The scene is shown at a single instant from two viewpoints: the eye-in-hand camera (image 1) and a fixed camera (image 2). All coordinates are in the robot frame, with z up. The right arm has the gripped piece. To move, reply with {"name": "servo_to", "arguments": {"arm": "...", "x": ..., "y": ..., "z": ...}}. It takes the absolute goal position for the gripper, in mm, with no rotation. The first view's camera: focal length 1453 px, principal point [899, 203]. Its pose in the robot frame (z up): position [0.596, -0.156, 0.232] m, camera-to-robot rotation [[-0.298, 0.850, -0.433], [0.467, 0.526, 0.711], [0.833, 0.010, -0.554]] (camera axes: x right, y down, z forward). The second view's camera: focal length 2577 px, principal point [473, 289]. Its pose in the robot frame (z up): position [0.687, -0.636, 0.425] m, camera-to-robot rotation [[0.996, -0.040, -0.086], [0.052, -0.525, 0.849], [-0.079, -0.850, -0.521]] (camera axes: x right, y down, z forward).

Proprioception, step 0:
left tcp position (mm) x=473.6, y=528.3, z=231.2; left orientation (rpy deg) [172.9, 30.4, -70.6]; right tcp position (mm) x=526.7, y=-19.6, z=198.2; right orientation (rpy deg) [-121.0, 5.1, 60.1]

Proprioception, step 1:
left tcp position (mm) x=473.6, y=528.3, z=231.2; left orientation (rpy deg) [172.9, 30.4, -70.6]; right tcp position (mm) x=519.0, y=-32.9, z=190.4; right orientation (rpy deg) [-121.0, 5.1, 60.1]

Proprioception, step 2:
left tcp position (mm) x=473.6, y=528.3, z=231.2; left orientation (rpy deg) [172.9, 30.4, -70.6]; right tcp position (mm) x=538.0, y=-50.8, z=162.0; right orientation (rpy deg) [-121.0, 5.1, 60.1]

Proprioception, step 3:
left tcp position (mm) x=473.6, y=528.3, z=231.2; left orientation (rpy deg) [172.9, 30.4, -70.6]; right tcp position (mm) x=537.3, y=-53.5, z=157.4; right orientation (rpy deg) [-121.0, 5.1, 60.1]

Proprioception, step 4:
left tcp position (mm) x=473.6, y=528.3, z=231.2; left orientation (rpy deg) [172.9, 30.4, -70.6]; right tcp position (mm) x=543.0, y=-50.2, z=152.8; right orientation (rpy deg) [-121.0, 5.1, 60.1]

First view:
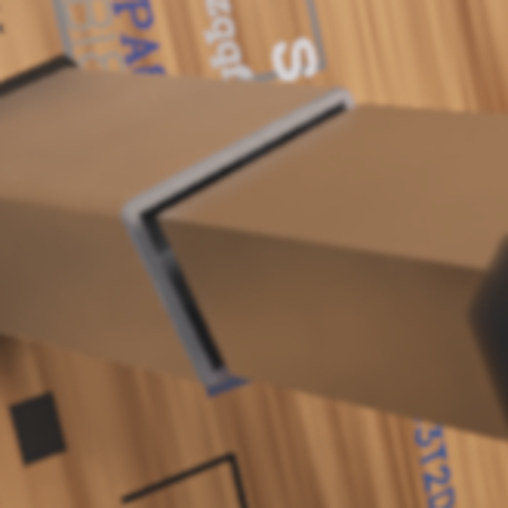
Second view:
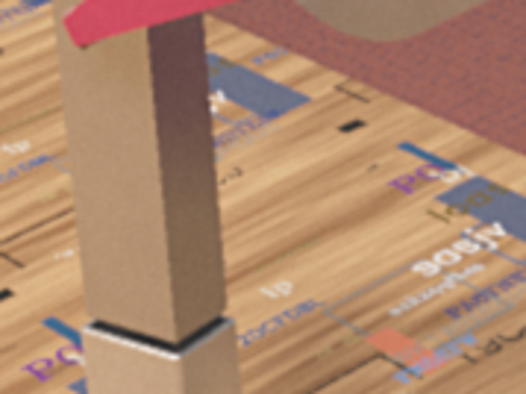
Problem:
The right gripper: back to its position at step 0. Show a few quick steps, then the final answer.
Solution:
Now at x=543.0, y=-50.2, z=152.8
Move by x=-16.3, y=30.6, z=45.4
x: 543.0 - 16.3 = 526.7
y: -50.2 + 30.6 = -19.6
z: 152.8 + 45.4 = 198.2
Answer: {"name": "servo_to", "arguments": {"arm": "right", "x": 526.7, "y": -19.6, "z": 198.2}}
